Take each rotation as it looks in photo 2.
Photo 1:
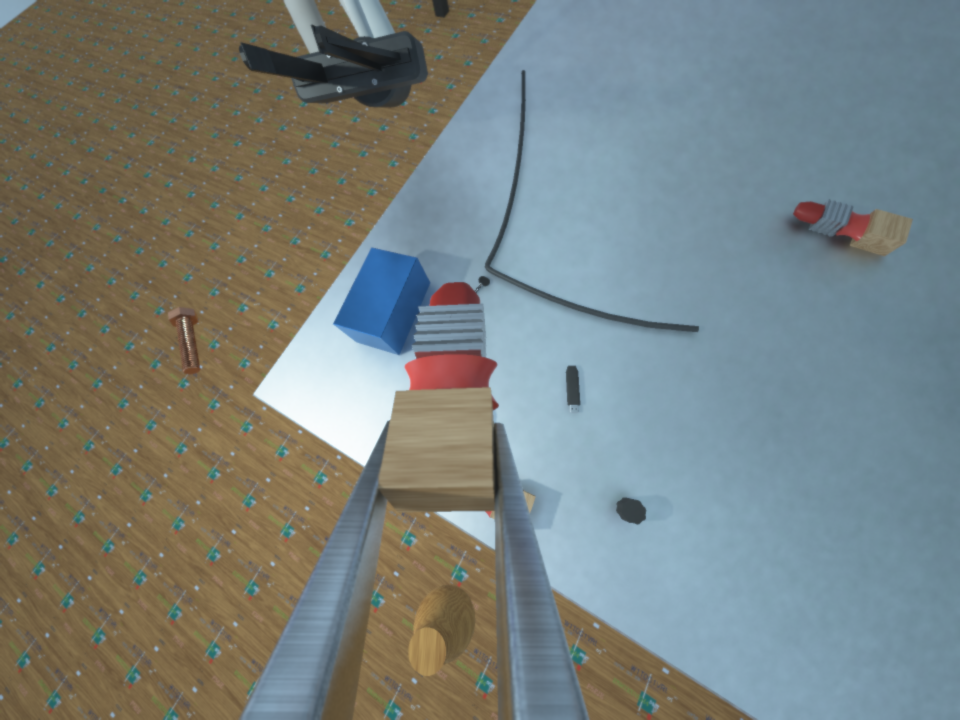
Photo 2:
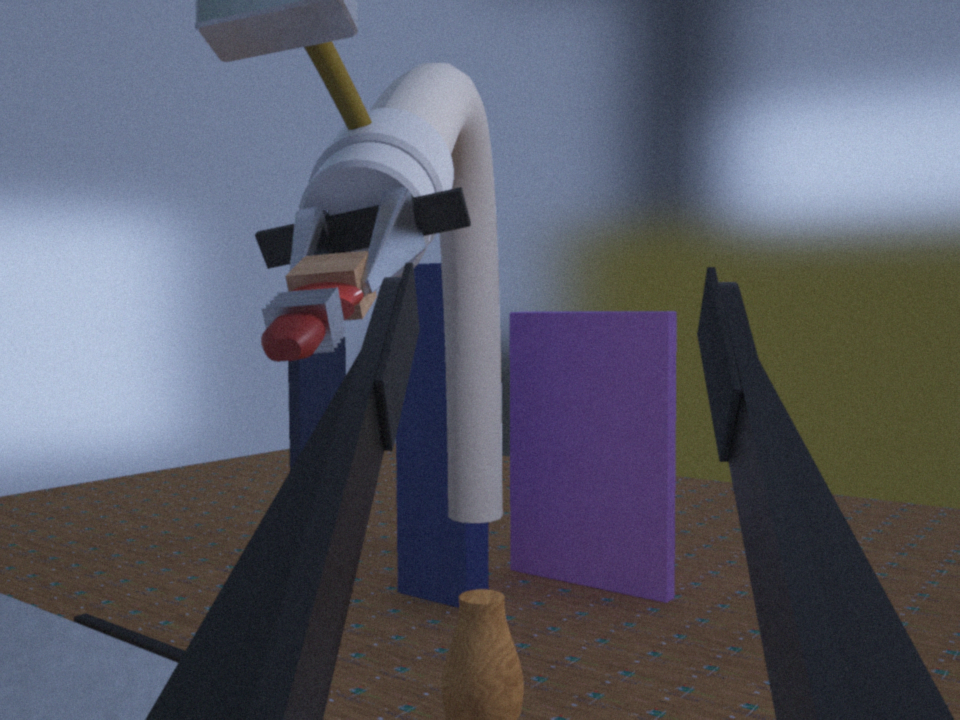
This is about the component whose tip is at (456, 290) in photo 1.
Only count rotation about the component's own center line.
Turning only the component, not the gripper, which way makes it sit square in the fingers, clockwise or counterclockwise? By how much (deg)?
Counterclockwise, 7 degrees
